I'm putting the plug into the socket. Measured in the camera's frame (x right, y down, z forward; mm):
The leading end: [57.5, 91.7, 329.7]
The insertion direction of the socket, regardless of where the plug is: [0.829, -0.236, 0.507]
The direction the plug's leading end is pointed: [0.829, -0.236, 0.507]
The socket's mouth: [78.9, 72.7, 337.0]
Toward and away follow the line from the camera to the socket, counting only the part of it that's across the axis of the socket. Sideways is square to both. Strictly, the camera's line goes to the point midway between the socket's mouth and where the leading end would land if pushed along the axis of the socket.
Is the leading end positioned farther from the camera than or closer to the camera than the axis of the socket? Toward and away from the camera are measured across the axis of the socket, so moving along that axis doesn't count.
farther
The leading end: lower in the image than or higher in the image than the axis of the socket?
lower
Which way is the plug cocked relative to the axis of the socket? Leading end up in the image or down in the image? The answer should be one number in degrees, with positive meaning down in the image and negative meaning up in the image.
0
